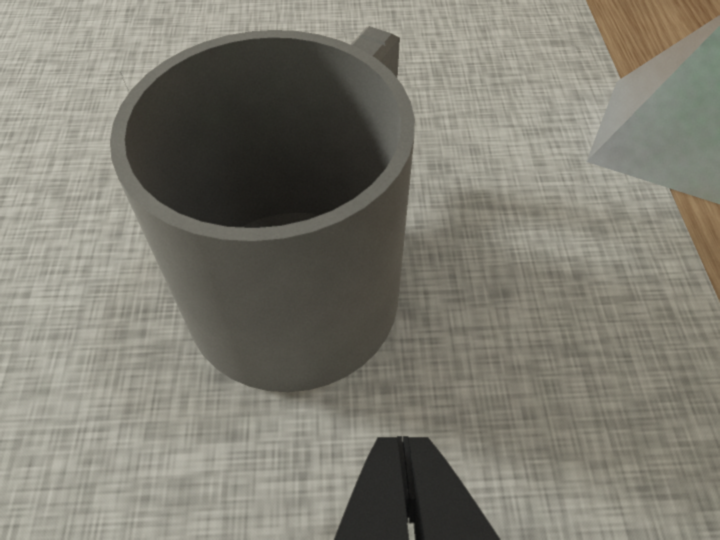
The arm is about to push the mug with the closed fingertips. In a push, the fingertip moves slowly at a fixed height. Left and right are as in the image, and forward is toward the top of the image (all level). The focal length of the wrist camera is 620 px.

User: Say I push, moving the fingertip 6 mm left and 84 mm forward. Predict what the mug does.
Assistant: It slides, and turns counterclockwise by about 35° (seen from above).

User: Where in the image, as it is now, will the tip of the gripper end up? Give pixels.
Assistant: (374, 183)
